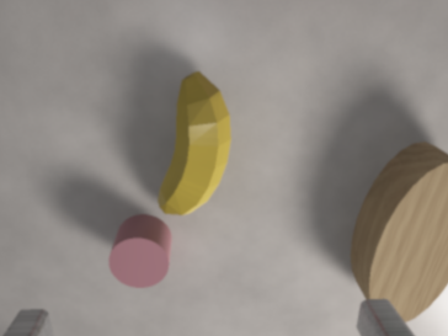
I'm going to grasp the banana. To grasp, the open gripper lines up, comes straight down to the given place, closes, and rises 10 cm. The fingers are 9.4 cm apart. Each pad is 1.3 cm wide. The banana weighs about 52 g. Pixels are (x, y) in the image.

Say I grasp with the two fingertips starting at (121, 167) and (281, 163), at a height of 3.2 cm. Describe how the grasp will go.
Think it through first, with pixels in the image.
Way in: clear.
Between the pads: nothing. They close 0.2 cm short of it.
Answer: The fingers miss it, and close on air.
